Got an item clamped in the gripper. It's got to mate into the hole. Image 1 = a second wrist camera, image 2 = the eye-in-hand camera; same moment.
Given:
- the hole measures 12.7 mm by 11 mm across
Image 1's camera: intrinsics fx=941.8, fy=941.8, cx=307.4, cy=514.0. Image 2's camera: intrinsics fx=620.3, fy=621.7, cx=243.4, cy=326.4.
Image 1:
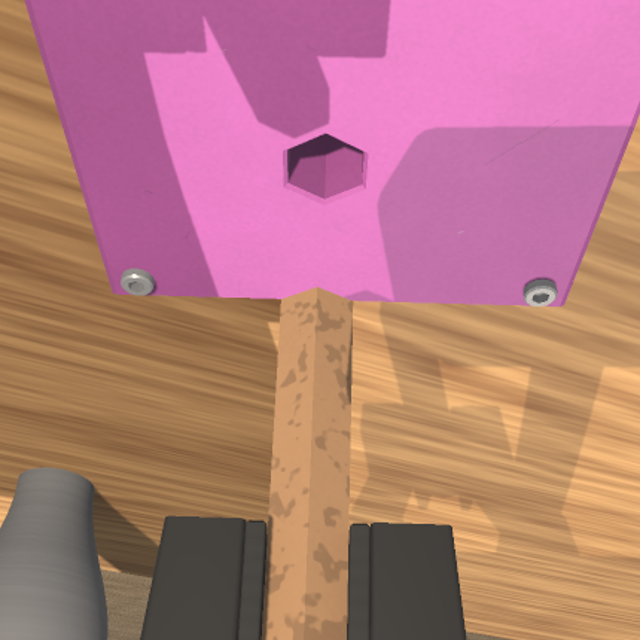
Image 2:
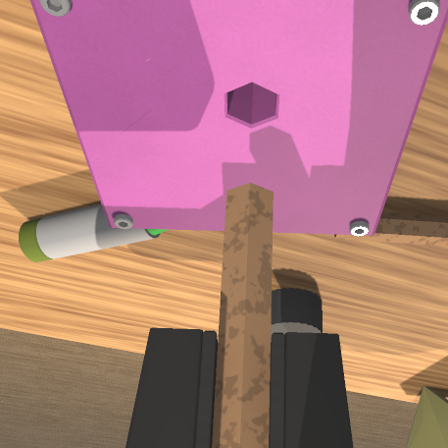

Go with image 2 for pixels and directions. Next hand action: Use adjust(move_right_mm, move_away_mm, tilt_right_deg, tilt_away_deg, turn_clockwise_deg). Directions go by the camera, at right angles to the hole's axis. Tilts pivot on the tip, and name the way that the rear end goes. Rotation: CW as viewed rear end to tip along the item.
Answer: adjust(-0.4, 0.0, 0, 0, 0)
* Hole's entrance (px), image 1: (325, 170)
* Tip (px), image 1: (317, 312)
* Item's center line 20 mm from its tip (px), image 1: (312, 443)
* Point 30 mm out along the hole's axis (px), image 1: (318, 343)
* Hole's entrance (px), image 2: (251, 106)
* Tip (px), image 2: (249, 199)
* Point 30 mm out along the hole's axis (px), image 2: (247, 218)
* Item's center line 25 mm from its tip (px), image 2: (245, 308)
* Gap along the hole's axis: 25.2 mm
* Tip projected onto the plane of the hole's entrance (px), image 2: (253, 106)
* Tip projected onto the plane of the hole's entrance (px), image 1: (322, 170)
